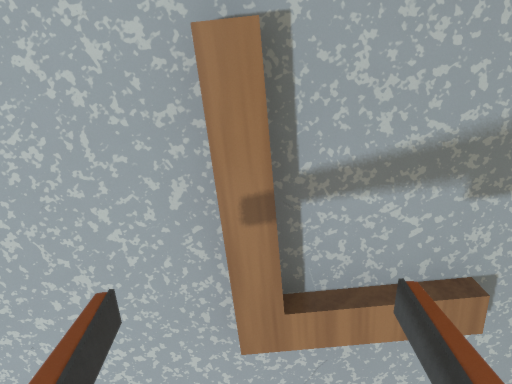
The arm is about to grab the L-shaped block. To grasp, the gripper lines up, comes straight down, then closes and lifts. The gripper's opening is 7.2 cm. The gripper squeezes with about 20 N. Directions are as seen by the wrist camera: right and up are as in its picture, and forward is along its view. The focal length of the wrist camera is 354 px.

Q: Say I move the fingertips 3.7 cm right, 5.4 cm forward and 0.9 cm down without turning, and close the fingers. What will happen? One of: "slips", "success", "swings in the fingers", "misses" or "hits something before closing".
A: hits something before closing

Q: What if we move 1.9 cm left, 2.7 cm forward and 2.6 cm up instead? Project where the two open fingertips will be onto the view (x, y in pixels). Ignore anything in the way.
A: (92, 201) and (306, 193)

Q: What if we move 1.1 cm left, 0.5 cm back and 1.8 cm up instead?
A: (66, 240) and (360, 229)
